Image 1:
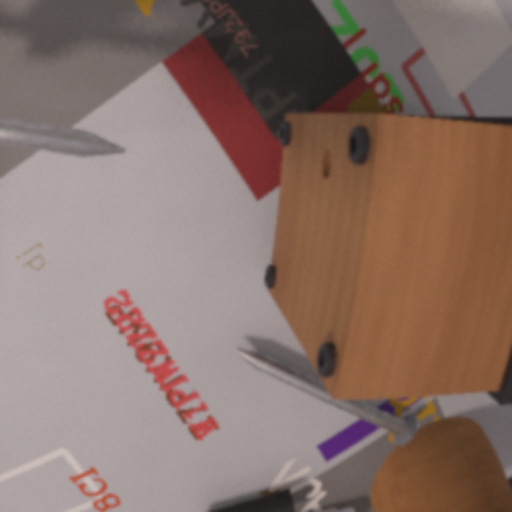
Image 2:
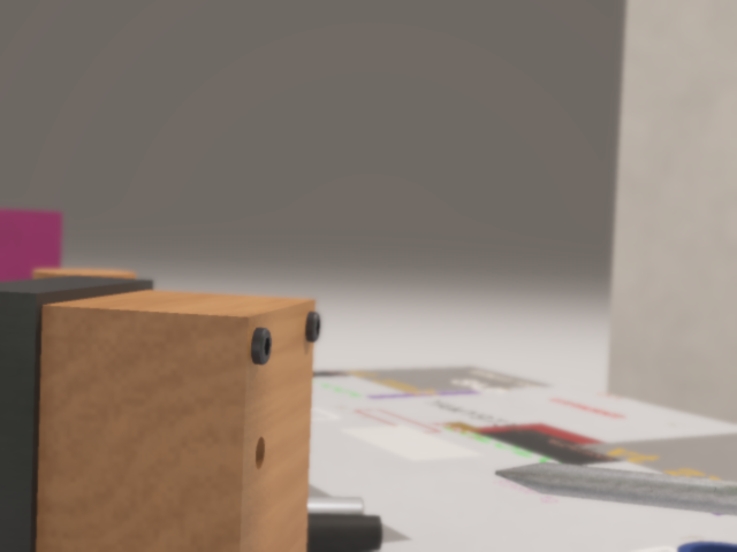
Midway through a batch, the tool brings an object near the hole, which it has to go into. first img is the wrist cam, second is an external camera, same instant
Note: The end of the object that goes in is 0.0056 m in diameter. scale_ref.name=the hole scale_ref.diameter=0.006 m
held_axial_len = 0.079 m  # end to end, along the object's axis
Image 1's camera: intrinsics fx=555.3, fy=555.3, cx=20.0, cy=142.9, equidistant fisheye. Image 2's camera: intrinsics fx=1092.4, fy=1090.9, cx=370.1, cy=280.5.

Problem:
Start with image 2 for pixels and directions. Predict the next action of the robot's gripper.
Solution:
Tilt the object's tail end 6° to the far side, pivoting on its tip. Then guide it straight in.
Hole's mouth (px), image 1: (326, 164)
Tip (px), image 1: (125, 150)
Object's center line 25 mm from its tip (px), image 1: (7, 131)
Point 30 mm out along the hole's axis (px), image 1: (186, 155)
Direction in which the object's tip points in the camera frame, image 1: [0.96, 0.16, -0.22]
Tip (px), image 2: (495, 472)
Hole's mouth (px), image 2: (260, 453)
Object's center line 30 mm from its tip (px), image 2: (673, 492)
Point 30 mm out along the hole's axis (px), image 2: (424, 466)
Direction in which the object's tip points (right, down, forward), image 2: [-0.96, -0.06, 0.28]
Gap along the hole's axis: 0.0425 m
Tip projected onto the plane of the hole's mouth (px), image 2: (260, 453)
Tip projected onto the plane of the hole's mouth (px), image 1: (326, 164)
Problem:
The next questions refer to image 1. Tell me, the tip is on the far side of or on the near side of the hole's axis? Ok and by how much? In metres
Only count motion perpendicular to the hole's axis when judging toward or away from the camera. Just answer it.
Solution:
Far side, 0.0001 m
